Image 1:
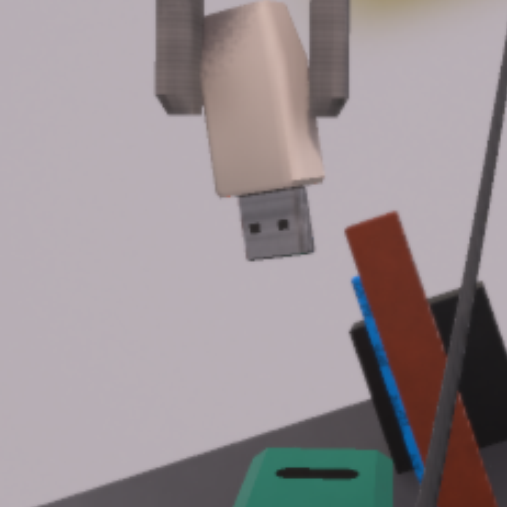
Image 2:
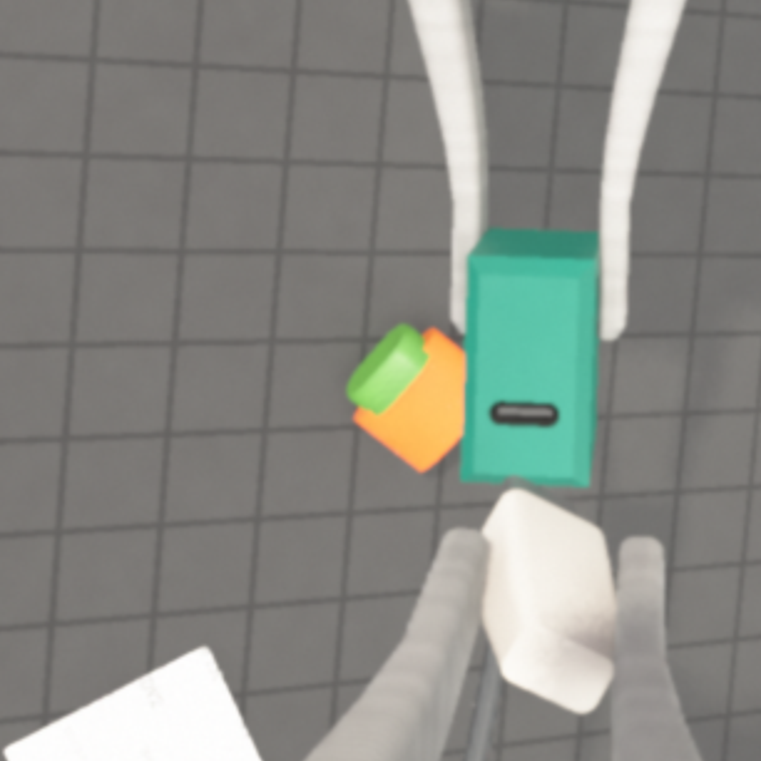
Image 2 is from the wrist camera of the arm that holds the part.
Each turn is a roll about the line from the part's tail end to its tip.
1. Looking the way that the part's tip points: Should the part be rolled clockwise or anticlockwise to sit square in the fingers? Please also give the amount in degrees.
Anticlockwise, 29°
